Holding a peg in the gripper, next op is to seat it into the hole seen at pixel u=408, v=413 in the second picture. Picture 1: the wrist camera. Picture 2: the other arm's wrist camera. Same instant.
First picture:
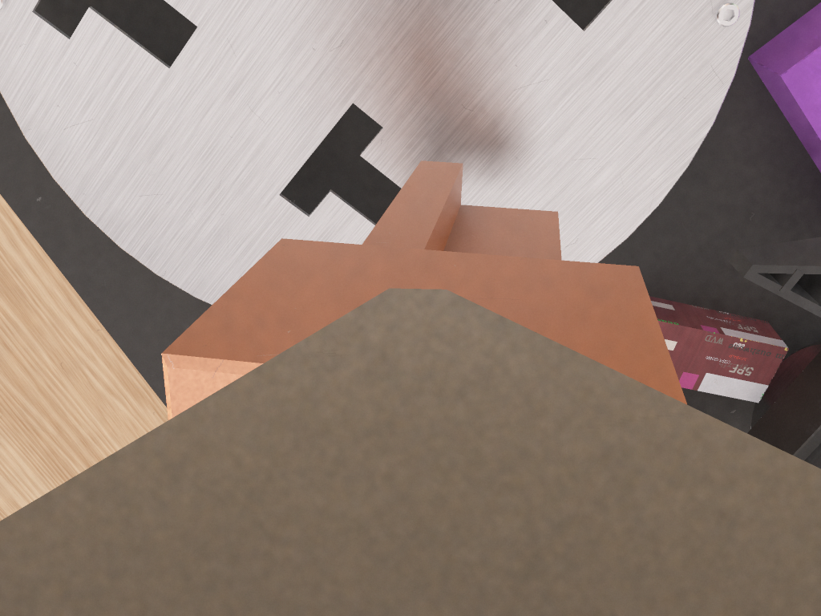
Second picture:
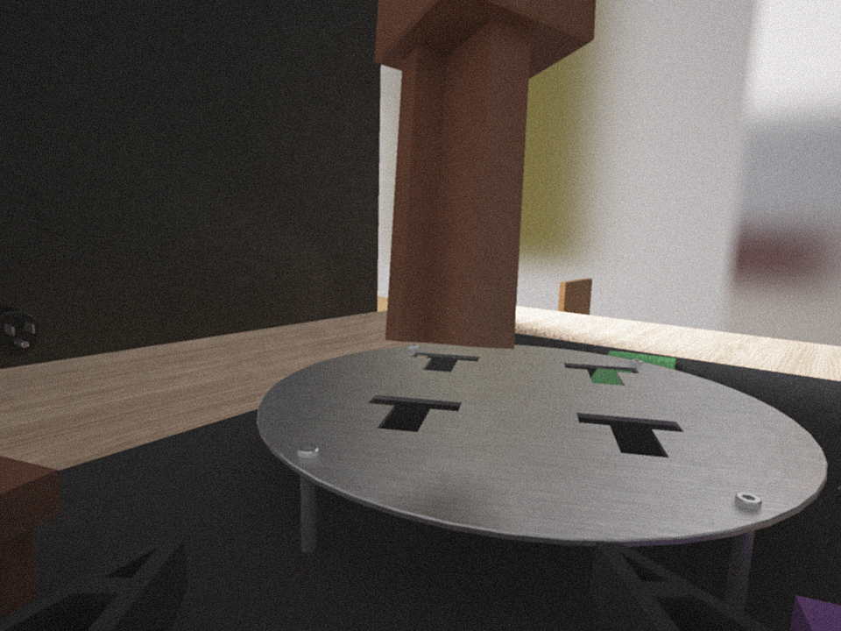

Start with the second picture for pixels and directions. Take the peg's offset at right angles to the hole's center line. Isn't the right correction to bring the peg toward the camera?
No
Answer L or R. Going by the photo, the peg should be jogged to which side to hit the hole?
L
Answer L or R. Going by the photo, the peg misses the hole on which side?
R
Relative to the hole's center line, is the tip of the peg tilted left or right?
Left
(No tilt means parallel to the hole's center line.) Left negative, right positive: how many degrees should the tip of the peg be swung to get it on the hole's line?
2°
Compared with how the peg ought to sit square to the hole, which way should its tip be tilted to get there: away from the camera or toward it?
Away from the camera
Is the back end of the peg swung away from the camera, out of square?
Yes
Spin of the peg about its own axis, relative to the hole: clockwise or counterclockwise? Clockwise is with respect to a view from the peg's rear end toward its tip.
Counterclockwise
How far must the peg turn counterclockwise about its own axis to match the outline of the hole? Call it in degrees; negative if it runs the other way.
-39
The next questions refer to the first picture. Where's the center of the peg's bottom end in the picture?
(486,232)
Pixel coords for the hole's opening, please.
(363,187)
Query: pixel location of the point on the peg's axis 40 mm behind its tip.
(474,282)
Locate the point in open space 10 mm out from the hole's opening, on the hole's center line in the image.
(361,199)
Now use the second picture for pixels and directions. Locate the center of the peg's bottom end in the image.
(460,345)
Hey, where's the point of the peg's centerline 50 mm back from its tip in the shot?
(469,195)
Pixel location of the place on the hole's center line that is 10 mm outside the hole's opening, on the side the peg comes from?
(408,388)
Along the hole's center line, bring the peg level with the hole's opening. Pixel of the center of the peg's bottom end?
(456,445)
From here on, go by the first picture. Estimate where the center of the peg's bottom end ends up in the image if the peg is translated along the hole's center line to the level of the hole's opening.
(476,187)
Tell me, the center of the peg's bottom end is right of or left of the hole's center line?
Right
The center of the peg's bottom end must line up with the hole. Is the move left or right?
Left
